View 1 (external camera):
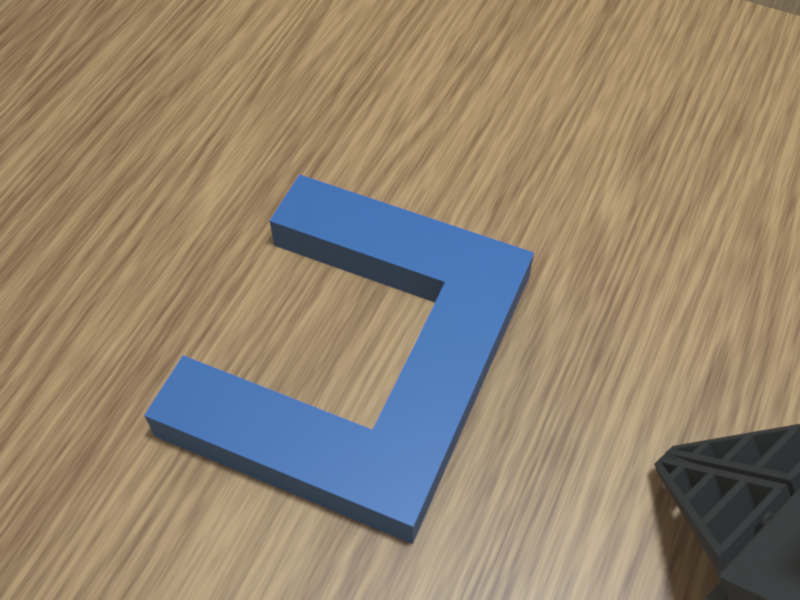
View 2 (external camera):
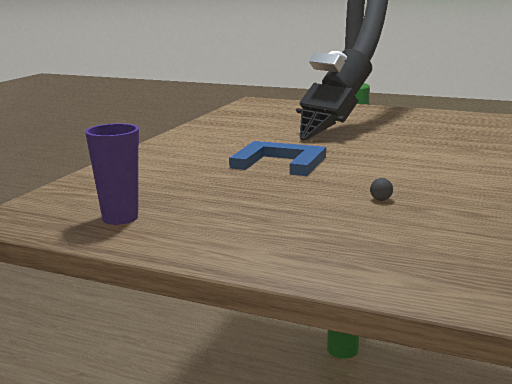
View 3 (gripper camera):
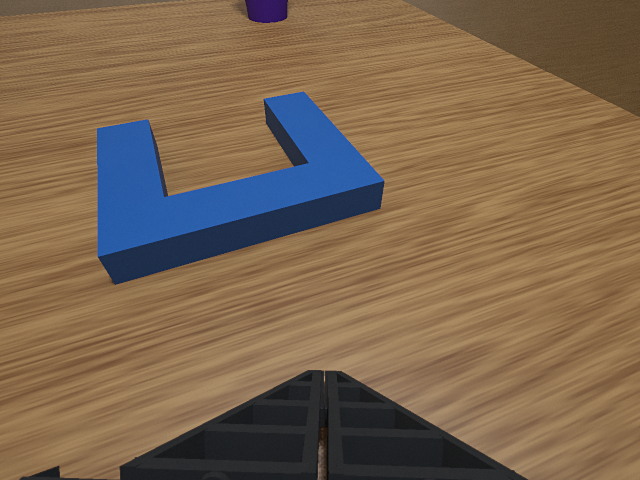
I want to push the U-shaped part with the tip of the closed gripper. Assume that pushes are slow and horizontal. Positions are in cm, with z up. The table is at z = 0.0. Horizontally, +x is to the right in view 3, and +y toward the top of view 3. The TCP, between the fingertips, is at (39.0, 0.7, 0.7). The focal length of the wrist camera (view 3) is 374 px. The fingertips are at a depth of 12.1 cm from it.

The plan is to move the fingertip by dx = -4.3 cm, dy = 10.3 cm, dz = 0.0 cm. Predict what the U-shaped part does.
It slides along with almost no turn.

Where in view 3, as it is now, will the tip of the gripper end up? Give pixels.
(239, 185)

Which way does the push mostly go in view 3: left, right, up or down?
up

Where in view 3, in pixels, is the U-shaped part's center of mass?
(235, 176)

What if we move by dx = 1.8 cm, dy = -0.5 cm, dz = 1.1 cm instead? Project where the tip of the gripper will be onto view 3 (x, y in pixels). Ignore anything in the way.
(385, 379)

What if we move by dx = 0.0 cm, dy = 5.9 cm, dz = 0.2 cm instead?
(323, 242)

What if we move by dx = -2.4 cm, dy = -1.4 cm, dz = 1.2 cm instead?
(239, 408)

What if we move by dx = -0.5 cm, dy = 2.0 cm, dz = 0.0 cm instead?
(309, 324)
